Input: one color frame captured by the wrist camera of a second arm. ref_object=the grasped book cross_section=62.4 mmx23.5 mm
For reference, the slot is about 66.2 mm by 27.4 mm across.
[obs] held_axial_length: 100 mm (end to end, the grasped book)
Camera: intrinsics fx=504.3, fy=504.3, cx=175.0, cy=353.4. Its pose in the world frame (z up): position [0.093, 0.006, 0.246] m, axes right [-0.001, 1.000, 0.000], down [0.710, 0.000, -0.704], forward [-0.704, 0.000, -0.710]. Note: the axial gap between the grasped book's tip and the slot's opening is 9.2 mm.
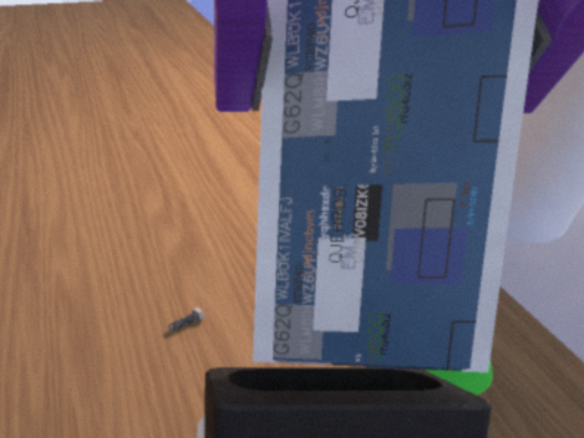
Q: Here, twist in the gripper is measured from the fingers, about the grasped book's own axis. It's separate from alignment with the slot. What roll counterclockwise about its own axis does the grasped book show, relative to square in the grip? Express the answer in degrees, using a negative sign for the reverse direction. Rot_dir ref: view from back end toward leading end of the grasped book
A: -13

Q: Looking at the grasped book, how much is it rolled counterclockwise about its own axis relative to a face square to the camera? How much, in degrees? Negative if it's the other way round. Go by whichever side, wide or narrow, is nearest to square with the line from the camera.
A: 9

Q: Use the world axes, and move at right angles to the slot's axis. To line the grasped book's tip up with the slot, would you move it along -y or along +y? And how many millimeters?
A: -y, 4.9 mm

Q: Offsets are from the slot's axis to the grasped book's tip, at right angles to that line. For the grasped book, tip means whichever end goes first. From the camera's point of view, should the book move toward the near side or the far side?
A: Toward the far side.

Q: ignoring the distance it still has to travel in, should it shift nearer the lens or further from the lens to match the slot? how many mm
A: further from the lens, 8.9 mm

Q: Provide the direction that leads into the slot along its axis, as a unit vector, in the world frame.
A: [0.55, 0.00, -0.84]

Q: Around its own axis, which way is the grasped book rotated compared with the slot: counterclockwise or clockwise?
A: Clockwise

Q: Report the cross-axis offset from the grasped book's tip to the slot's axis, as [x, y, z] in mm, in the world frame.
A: [-9.3, -4.9, -6.1]
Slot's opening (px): [331, 378]
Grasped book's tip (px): [361, 358]
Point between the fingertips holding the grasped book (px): [372, 94]
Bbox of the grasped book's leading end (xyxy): [256, 348, 479, 370]
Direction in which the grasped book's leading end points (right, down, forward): [0.00, 0.98, 0.21]
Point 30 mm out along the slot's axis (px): [338, 284]
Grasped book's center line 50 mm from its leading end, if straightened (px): [375, 181]
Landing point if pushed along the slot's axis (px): [359, 388]
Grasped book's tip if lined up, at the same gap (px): [333, 350]
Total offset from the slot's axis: 12.2 mm
